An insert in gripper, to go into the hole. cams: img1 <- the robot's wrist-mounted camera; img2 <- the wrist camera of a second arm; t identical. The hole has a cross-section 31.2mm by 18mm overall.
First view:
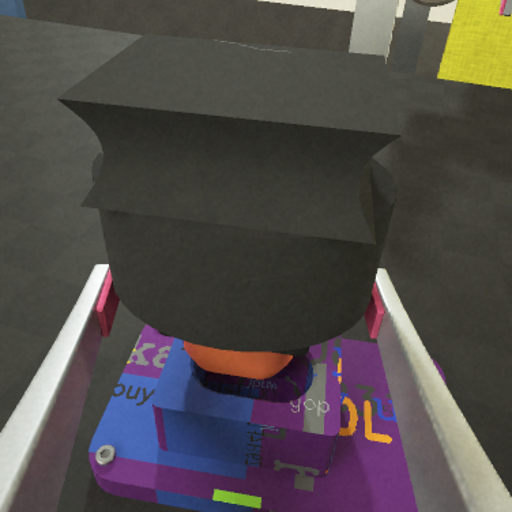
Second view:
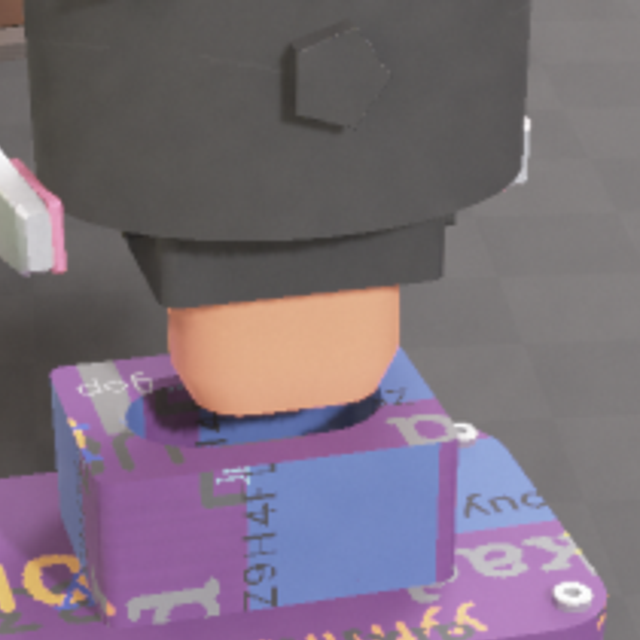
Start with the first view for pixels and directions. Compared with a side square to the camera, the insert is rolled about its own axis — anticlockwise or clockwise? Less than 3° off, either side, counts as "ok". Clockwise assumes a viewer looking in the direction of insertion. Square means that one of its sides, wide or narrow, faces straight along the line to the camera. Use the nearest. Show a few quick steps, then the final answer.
Across its leading end, its midline runs from (195, 348) to (282, 361)
Square to the camera, that would run from (193, 354) to (282, 355)
So it's rolled about 10° clockwise
Final answer: Clockwise
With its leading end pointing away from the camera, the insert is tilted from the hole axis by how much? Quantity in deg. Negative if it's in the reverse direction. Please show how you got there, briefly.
If it were straight, the insert would be seen about 38° from end-on
It's seen about 38° from end-on
Its upper end leans 38 - 38 = 0°
Final answer: 0
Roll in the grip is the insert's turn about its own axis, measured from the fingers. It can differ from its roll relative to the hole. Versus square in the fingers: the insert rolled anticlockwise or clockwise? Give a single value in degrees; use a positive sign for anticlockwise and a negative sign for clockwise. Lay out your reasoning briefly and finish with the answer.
Across its leading end, its midline runs from (195, 348) to (282, 361)
Square in the fingers, that would run from (193, 354) to (282, 355)
So it's rolled about 10° clockwise
Final answer: -10
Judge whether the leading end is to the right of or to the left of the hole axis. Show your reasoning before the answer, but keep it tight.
Leading end at (238, 355), hole at (253, 364)
Gap along the axis ≈ 2.0 mm
Pushed straight in, it lands at (238, 359)
Its miss has a component of 15.7 px to the left
Scale that way ≈ 3.86 px/mm
Offset = 15.7 / 3.86 = 4.1 mm
Final answer: Left
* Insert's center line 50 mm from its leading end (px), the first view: (242, 191)
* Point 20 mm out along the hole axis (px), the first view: (256, 310)
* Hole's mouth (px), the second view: (250, 403)
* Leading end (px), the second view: (285, 387)
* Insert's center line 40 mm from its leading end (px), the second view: (282, 63)
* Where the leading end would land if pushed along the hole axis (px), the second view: (285, 401)
